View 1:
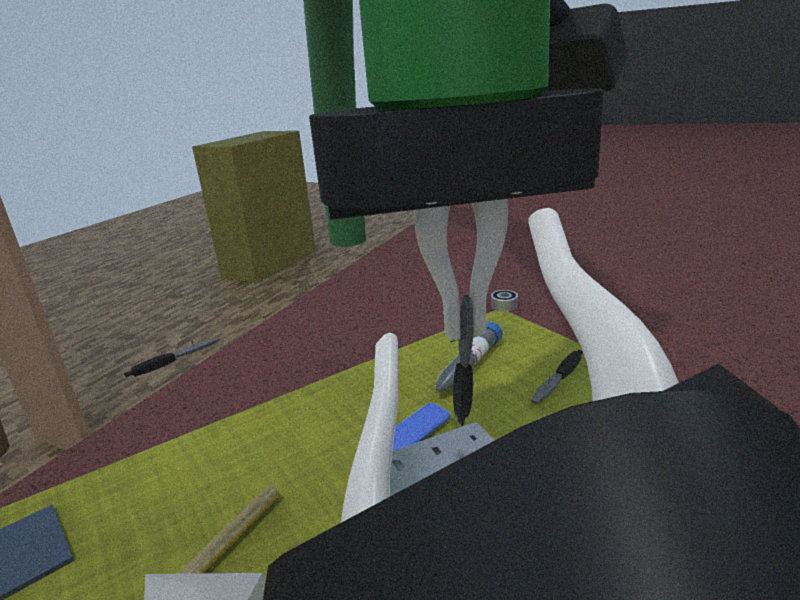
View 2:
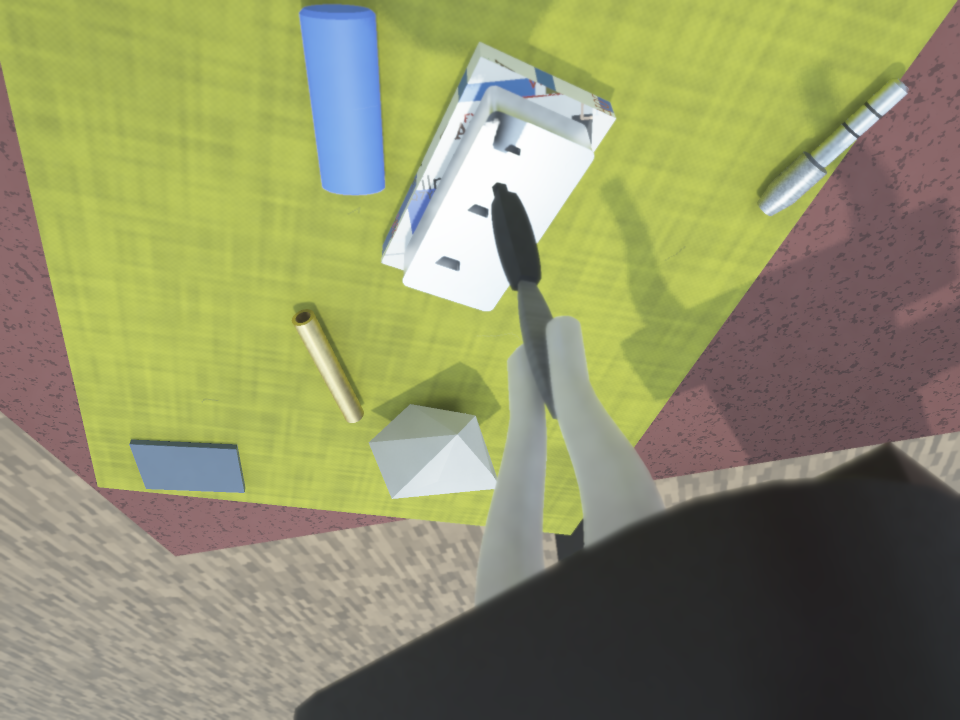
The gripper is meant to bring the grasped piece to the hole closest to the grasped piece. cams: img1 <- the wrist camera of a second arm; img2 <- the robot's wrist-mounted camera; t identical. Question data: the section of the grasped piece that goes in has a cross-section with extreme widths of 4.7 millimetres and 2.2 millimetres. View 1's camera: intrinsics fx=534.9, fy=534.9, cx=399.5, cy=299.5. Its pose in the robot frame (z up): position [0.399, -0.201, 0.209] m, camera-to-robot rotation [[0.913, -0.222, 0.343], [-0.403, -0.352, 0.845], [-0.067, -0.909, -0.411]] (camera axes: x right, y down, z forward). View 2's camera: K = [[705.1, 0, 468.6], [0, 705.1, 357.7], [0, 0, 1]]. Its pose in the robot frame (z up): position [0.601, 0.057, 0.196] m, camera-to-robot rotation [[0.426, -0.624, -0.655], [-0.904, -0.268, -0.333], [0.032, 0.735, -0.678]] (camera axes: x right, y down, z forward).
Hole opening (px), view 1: [473, 437]
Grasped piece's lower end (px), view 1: [461, 422]
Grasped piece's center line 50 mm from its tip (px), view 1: [465, 344]
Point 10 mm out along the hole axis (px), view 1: [473, 422]
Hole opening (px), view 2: [514, 149]
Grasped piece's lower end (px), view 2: [500, 185]
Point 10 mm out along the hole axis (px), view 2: [517, 170]
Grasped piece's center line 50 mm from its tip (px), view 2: [537, 321]
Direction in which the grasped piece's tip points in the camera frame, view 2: [-0.14, -0.76, 0.63]
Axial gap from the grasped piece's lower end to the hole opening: 10.4 mm
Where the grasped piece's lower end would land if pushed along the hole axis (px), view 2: [497, 164]
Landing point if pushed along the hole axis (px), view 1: [461, 438]

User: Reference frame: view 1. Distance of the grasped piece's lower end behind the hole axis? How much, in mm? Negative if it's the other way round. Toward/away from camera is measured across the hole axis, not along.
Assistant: -1.1

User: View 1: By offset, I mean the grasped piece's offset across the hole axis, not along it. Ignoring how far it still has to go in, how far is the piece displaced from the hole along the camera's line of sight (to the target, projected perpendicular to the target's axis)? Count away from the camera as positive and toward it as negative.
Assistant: -1.1 mm

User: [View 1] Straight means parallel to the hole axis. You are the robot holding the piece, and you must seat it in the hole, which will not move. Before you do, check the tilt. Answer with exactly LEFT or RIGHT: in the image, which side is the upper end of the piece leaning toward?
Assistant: RIGHT

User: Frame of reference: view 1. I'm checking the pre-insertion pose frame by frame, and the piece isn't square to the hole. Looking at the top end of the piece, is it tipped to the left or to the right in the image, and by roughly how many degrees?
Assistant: To the right, about 3.2°

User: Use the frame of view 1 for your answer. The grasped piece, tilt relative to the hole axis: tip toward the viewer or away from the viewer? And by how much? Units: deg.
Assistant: Away, 6.0°

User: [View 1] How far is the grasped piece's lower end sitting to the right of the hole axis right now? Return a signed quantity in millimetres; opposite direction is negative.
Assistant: -6.1

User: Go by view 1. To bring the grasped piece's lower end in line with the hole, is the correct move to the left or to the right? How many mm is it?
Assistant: Right, 6.1 mm
